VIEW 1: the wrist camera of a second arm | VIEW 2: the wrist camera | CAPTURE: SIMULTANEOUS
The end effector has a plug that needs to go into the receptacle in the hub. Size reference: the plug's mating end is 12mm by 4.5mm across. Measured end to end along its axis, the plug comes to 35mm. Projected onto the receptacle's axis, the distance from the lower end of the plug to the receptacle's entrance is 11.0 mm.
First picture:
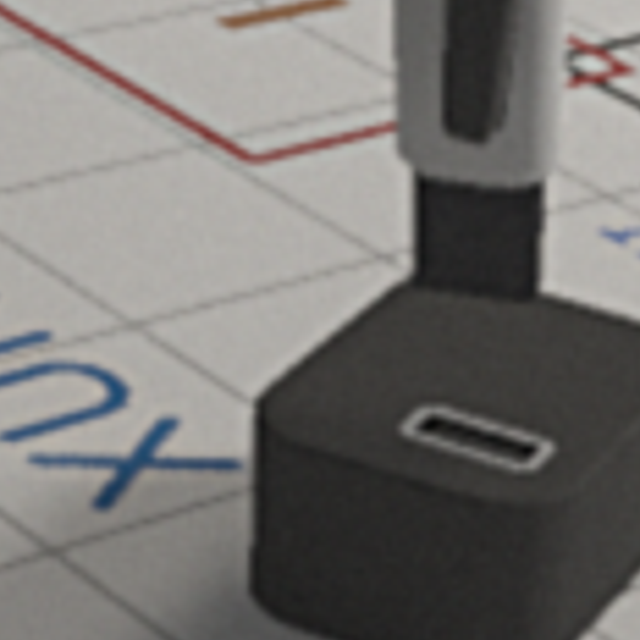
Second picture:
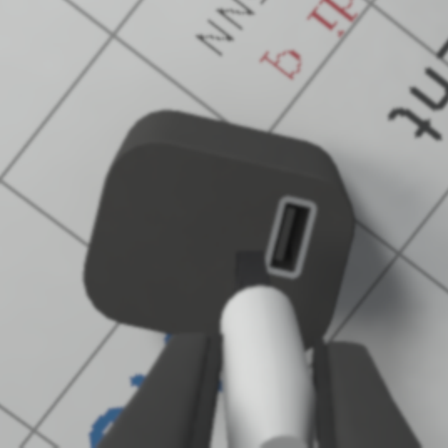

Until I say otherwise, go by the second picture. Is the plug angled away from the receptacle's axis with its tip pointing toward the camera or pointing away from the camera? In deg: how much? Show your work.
If it were straight, the plug would be seen about 29° from end-on
It's seen about 33° from end-on
Its back end leans 33 - 29 = 4° away from the camera, so its tip points toward the camera
Answer: 4° toward
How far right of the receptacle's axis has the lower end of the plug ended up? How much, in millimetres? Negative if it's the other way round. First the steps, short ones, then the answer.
Tip at (248, 285), receptacle at (290, 237)
Gap along the axis ≈ 11.0 mm
Pushed straight in, it lands at (247, 251)
Its miss has a component of 43.6 px left
Scale that way ≈ 5.61 px/mm
Offset = 43.6 / 5.61 = 7.8 mm
Answer: -7.8
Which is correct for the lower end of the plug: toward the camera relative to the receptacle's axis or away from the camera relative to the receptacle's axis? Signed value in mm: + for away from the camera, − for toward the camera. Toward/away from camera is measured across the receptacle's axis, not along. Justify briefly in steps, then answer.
The second picture: tip at (248, 285), receptacle at (290, 237)
The first picture: tip at (477, 286), receptacle at (477, 438)
Let g be the gap along the axis, d the offset away from the second picture's camera, and s the offset to the right in the second picture
s ≈ -7.8 mm
In the second picture it looks 5.9 mm out along the axis: 0.44 g + 0.89 d + 0.06 s = 5.9
In the first picture it looks 13.3 mm out along the axis: 0.9 g + 0.03 d - 0.43 s = 13.3
Solving: g = 11.0 mm, d = 1.7 mm
Answer: +1.7
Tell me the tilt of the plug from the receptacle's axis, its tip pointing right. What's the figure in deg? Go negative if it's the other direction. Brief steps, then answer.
Tip at (248, 285)
30 mm back along its center line: (274, 439)
If it were straight, that would be at (251, 427)
The difference has a component of 21.9 px right
At about 8.6 px/mm, that's 21.9 / 8.6 = 2.5 mm
Its back end leans asin(2.5 / 30) = 5° that way, so its tip points left
Answer: -5
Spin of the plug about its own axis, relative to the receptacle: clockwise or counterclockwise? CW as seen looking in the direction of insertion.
counterclockwise
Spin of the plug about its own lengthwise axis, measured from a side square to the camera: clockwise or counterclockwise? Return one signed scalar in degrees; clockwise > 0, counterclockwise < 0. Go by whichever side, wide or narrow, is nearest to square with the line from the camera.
+11
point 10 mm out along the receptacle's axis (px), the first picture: (486, 334)
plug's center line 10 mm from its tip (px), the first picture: (478, 179)
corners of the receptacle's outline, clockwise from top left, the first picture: (409, 430), (430, 411), (545, 446), (525, 466)
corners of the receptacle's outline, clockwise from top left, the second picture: (285, 201), (311, 207), (294, 273), (268, 267)
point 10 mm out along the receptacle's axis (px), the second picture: (294, 266)
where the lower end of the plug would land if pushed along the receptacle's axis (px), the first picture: (468, 399)
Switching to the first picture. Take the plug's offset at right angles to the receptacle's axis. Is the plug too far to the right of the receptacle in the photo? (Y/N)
N
